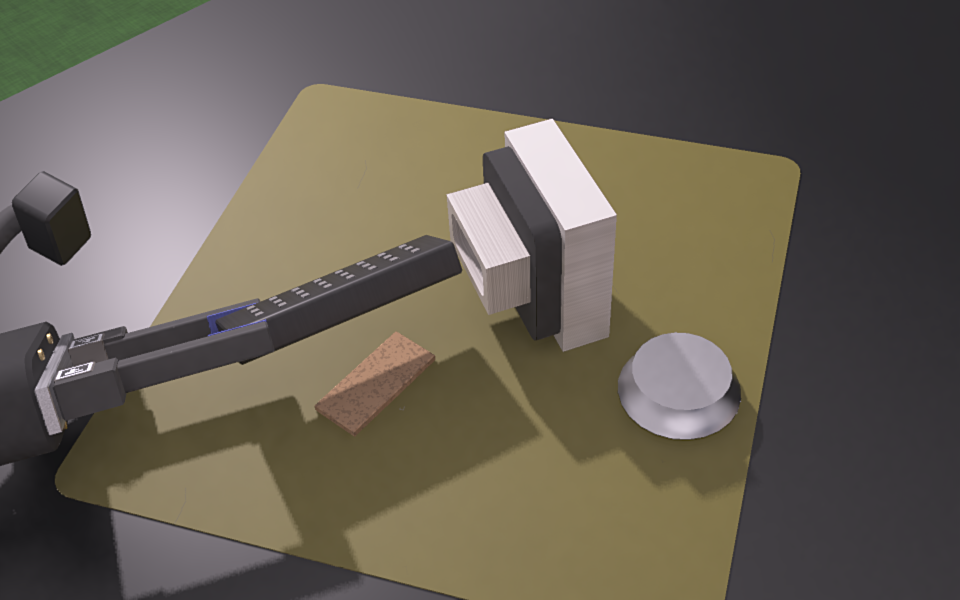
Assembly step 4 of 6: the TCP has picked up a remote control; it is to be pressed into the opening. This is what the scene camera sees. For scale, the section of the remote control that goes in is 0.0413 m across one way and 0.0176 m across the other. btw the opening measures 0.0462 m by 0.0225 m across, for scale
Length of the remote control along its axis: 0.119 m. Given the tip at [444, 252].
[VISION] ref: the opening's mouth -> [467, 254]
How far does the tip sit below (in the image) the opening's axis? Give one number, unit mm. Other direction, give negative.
-4.0
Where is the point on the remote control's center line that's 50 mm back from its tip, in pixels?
[356, 289]
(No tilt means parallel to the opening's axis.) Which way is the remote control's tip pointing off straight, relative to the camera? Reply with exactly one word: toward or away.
away
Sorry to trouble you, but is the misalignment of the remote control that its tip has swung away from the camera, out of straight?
Yes
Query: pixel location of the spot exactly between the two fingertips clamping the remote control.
[266, 323]
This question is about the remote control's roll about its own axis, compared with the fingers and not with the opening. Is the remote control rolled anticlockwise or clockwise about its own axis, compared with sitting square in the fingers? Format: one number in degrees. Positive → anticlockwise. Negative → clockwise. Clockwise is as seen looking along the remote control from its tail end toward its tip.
-0.5
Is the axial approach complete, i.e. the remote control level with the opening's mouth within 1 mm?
No
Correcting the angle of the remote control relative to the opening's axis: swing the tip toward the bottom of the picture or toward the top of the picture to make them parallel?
Down
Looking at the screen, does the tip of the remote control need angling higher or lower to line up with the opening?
Lower
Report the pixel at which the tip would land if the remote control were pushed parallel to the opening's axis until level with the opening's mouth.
[463, 247]
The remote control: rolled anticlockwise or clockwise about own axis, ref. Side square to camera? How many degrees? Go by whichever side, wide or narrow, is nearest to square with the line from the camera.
Clockwise, 12.9°
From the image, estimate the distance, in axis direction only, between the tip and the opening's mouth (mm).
10.6 mm
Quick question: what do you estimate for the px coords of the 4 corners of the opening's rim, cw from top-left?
[451, 209], [482, 269], [484, 299], [453, 240]
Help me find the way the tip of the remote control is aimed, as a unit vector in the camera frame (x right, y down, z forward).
[0.88, -0.38, 0.30]
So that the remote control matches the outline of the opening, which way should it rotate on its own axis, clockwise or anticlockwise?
Clockwise
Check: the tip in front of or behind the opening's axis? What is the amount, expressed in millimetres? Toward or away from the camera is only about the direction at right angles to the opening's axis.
Unclear from this view: probably between 1.0 mm in front and 10.0 mm behind. A closer look or another angle would help.
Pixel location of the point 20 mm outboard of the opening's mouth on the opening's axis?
[430, 265]
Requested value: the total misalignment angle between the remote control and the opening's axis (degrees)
8.1°
